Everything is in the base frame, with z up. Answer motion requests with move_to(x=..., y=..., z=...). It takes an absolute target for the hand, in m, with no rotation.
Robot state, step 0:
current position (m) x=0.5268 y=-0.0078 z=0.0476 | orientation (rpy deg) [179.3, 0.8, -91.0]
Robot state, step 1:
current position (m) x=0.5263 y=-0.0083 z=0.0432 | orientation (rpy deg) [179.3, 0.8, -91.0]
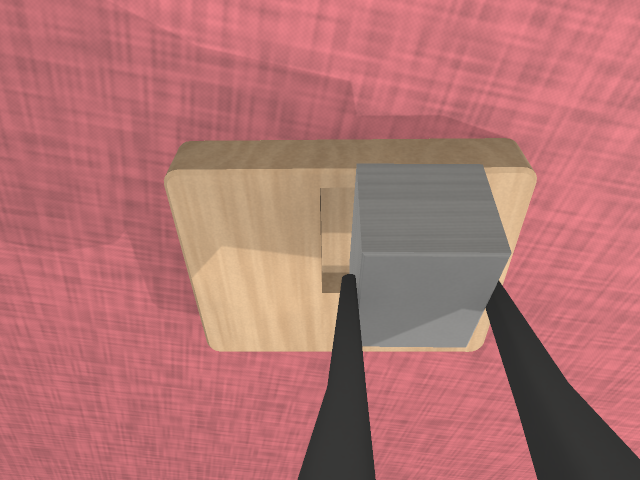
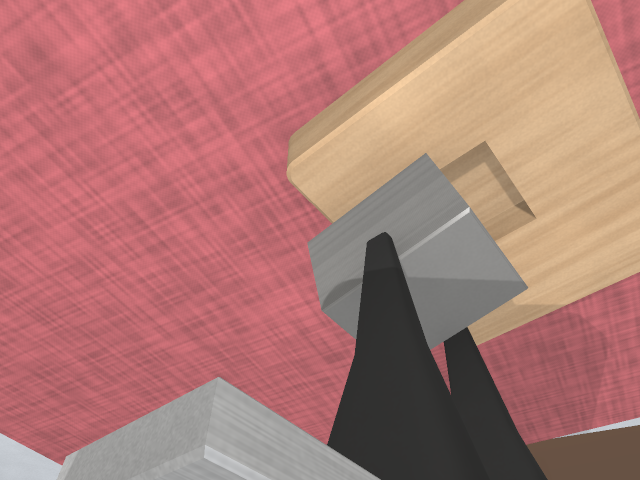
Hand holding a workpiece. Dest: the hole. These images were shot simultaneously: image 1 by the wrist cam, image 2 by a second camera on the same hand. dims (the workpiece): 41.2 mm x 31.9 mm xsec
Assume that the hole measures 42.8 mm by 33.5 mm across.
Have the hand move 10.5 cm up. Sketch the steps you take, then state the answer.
Now at x=0.5263 y=-0.0083 z=0.0432
Move by x=0.0000 y=0.0000 z=0.1050
x: 0.5263 + 0.0000 = 0.5263
y: -0.0083 + 0.0000 = -0.0083
z: 0.0432 + 0.1050 = 0.1482
Answer: move_to(x=0.5263, y=-0.0083, z=0.1482)
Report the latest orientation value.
[179.3, 0.8, -91.0]
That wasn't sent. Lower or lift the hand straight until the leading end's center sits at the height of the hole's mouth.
move_to(x=0.5263, y=-0.0083, z=0.0399)
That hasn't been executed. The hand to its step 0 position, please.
move_to(x=0.5268, y=-0.0078, z=0.0476)
